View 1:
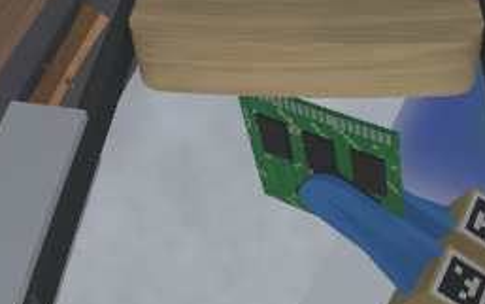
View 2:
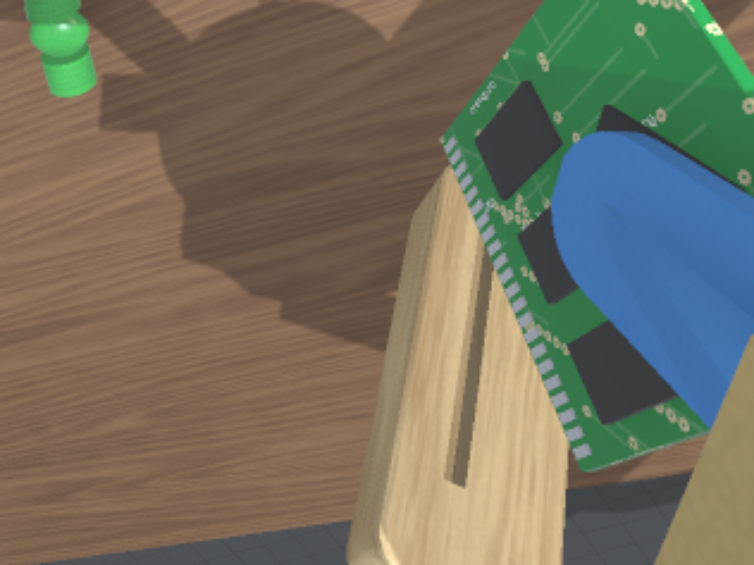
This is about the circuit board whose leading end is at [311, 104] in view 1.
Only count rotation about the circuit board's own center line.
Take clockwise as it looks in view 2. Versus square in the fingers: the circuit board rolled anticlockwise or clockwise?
anticlockwise
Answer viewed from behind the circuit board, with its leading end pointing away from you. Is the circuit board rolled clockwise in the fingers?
no
